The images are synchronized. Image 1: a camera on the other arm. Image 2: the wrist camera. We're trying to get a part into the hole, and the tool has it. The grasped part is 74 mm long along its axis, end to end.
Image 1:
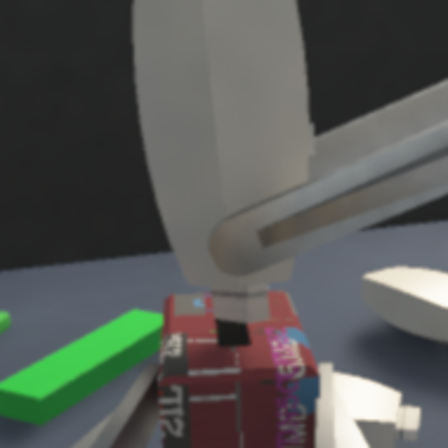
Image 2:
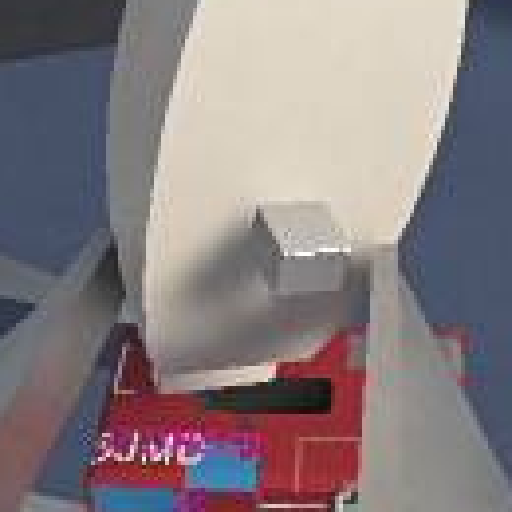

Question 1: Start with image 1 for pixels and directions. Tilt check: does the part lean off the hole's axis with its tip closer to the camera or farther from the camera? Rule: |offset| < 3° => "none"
Closer

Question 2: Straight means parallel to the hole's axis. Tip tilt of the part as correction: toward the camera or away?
As correction, the tip should be tilted 13° away from the camera.

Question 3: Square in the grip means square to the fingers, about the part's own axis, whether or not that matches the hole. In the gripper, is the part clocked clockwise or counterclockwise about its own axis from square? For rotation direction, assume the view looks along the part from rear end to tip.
Counterclockwise

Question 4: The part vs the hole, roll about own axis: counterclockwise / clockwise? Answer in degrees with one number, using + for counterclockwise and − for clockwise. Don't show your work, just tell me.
24

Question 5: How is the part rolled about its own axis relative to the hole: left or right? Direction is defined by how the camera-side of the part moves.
Right

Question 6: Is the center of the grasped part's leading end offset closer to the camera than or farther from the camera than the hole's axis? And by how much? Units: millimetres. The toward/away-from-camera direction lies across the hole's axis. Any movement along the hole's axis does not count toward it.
Closer, 6.0 mm

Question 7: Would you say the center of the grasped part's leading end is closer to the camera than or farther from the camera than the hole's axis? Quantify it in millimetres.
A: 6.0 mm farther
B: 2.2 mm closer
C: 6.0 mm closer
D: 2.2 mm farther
C

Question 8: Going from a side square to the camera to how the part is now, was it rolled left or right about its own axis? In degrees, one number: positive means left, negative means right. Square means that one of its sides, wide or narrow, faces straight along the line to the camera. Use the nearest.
-26

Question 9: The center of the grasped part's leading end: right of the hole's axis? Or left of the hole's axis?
Right

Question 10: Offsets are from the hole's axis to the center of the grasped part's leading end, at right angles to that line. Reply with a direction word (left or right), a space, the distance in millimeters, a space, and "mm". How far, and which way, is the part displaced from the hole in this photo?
right 1.6 mm
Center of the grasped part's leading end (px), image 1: [241, 318]
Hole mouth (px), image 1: [232, 330]
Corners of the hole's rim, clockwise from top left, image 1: [214, 316], [245, 314], [252, 346], [217, 348]
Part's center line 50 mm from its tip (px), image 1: [211, 29]
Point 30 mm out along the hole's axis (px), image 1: [228, 169]
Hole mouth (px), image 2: [264, 394]
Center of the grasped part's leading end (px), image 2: [211, 376]
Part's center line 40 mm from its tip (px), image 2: [277, 103]
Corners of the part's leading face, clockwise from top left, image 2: [150, 371], [261, 359], [271, 380], [159, 394]
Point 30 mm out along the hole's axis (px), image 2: [254, 207]
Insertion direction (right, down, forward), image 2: [-0.02, 0.81, 0.59]
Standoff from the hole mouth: 4.4 mm
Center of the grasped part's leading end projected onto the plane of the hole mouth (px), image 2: [213, 401]
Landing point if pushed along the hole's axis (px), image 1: [241, 342]
